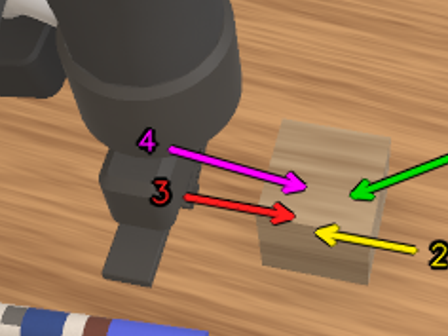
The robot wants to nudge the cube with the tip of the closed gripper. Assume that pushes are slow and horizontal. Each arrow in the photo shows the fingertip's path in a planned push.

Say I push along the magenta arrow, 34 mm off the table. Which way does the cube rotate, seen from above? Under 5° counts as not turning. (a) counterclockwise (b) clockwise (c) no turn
c
